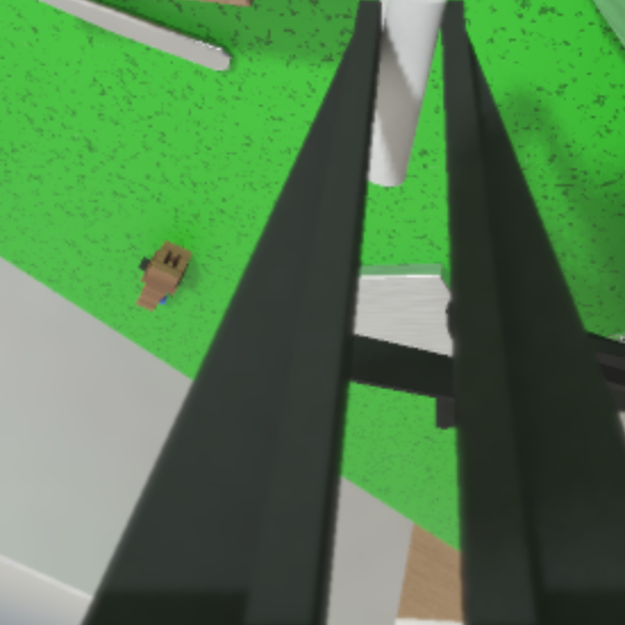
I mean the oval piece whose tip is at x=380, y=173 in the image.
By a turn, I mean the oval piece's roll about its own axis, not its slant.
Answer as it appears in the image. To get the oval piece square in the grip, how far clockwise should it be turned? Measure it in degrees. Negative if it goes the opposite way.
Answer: -16
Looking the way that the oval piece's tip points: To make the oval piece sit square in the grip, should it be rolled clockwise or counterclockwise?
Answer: counterclockwise
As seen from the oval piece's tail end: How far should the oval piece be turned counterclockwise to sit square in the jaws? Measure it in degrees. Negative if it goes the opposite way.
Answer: +16
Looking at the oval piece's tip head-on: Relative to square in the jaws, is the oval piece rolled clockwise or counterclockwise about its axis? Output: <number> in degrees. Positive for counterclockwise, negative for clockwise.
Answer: +16
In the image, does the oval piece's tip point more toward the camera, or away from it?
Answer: away
